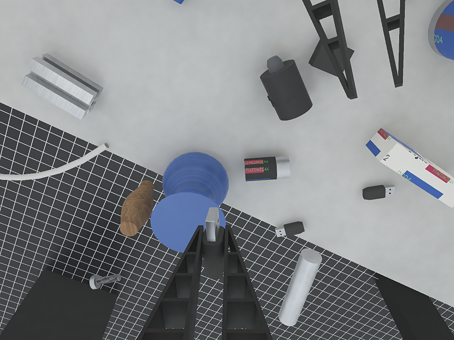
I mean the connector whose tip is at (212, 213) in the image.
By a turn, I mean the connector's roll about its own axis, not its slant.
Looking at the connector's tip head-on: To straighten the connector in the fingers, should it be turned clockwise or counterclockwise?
Counterclockwise
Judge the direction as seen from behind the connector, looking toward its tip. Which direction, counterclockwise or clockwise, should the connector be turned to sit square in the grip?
Clockwise
